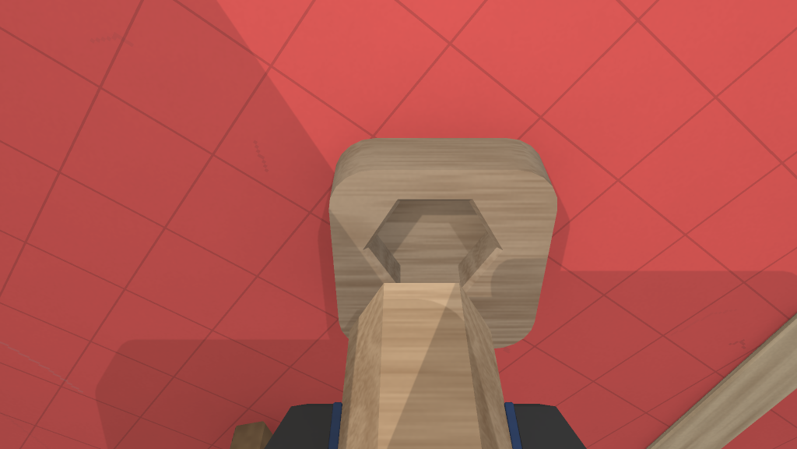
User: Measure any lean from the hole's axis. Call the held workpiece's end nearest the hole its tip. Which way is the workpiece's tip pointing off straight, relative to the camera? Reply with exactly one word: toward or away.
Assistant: away
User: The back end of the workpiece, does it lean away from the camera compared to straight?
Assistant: No
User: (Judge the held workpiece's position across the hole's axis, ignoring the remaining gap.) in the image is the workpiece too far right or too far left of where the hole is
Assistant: too far left
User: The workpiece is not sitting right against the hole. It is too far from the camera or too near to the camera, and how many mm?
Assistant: Too far from the camera, by 4 mm.
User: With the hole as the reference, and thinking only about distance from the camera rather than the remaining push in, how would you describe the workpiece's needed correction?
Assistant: Closer to the camera
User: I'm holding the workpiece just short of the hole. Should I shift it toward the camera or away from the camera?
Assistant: I should shift it toward the camera.
